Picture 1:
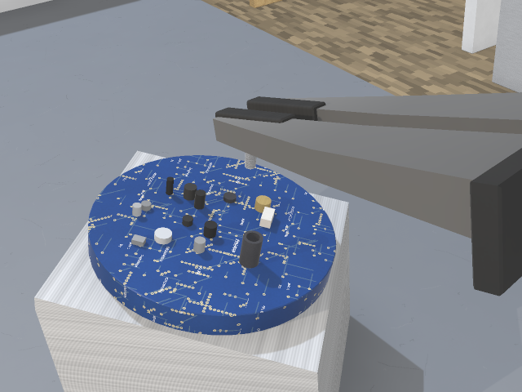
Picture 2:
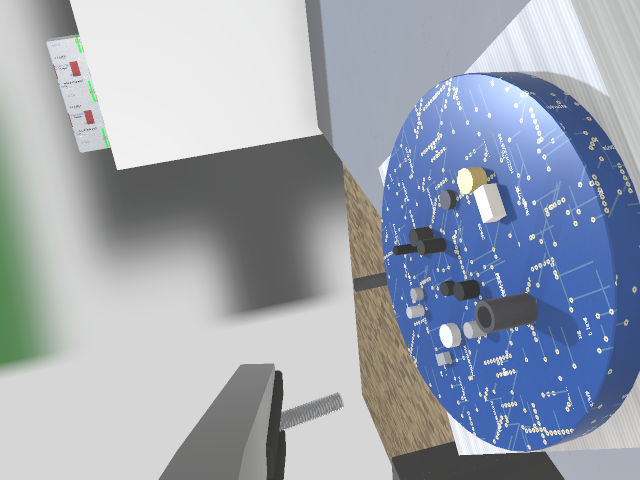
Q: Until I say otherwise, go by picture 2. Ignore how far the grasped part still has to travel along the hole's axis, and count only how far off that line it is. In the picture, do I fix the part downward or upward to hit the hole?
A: Fix it upward in the picture.
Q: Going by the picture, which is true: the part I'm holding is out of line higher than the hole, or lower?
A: lower
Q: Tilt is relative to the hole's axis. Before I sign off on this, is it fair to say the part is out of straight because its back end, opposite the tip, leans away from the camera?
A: Yes
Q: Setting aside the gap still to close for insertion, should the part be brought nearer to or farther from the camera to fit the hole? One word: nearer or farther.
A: nearer
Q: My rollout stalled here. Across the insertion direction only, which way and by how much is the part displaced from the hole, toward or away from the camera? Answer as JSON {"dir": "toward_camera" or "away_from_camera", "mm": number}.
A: {"dir": "away_from_camera", "mm": 4}
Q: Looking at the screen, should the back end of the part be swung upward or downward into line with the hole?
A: upward
